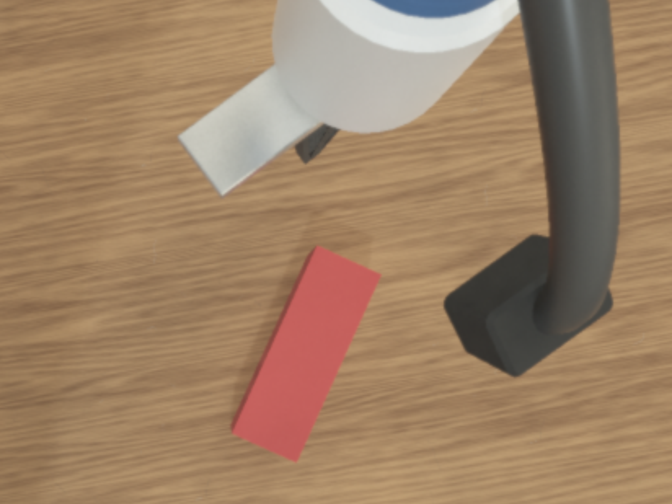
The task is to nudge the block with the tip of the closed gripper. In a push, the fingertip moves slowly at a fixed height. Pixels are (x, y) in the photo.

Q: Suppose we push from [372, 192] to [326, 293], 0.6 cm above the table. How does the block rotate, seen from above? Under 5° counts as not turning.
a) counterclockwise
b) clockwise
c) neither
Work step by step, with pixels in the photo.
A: In the photo, it goes mostly down.
The center of mass is at [302, 353].
The push's line passes through the center of mass.
Pushing down, through the center of mass, slides it with almost no turn.
Answer: c
